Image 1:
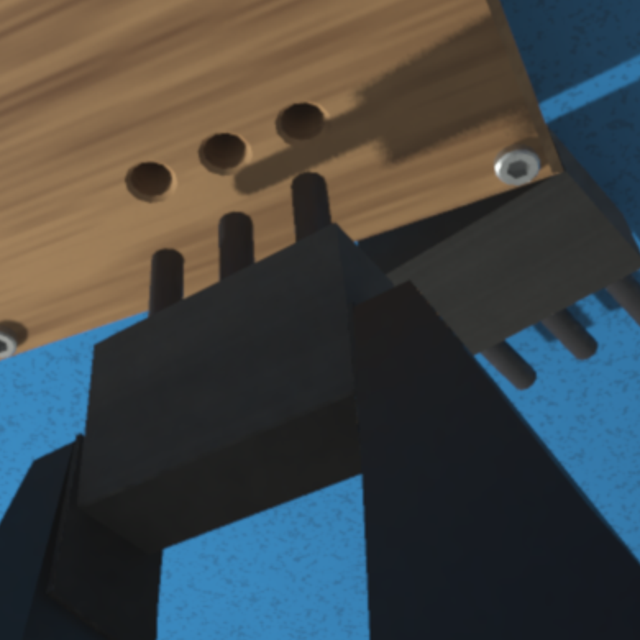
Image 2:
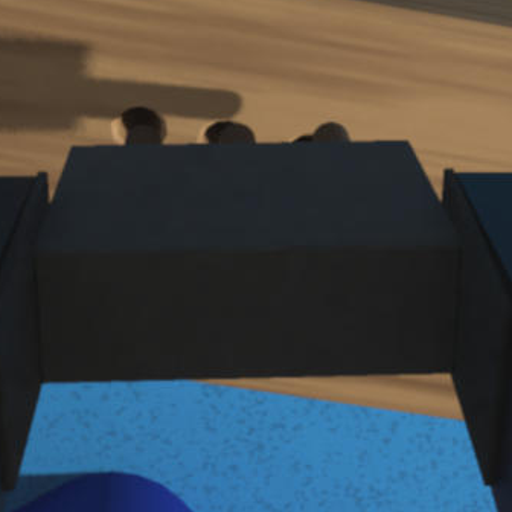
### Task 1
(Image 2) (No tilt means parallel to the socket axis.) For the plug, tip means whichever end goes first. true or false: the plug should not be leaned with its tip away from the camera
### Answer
true

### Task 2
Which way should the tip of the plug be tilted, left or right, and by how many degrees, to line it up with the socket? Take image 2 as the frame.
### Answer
Right, 1.5 degrees

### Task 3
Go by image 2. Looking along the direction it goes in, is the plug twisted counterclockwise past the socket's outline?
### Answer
Yes.

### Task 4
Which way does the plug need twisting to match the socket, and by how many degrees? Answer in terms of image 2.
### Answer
Clockwise, 10.7°

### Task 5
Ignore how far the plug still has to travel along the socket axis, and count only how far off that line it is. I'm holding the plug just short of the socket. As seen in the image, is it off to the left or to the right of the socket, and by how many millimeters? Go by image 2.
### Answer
To the right, 2 mm

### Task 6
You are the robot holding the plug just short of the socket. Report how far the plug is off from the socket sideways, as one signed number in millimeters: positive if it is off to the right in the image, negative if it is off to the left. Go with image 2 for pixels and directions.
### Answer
+2 mm

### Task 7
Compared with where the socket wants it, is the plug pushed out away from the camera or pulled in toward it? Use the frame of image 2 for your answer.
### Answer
Pulled in

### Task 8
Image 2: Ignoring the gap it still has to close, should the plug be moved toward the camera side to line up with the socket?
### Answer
No

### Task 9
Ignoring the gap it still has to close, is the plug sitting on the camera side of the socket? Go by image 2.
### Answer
Yes
